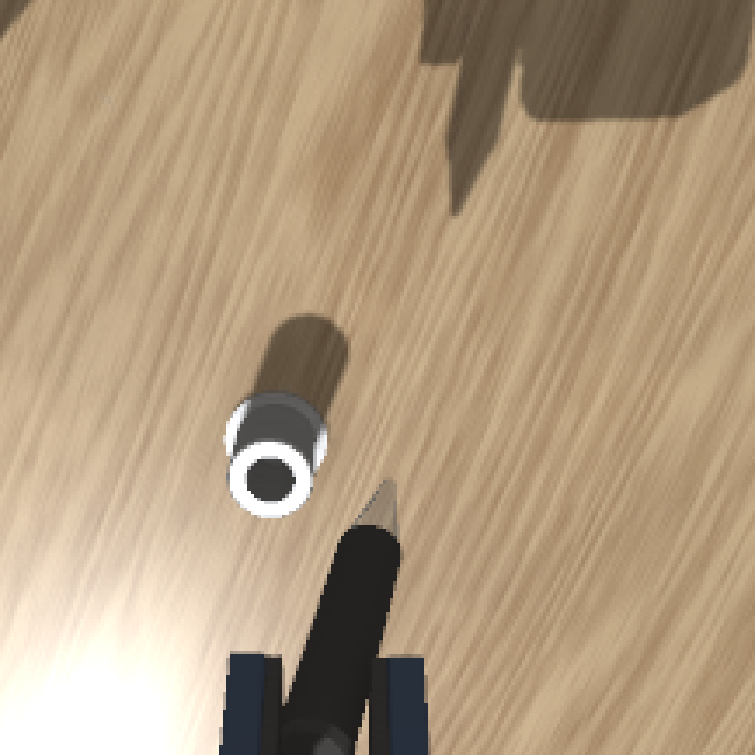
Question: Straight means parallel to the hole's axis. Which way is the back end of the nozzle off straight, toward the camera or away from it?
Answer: Away from the camera, by 8°.
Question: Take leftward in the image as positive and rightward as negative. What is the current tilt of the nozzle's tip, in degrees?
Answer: -10°
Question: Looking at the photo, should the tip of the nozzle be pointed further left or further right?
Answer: It should be pointed further left.
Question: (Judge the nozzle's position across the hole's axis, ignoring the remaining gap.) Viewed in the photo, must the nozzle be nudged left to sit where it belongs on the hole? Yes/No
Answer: Yes
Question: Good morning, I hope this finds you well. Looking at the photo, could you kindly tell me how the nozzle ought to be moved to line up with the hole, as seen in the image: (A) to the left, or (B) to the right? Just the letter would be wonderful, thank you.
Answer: A
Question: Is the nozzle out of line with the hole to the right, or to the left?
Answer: right
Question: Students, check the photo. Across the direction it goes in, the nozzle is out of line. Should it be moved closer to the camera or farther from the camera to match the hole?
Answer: Farther
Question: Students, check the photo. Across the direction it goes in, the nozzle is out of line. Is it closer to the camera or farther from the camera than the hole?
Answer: Closer
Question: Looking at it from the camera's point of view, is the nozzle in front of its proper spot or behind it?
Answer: front
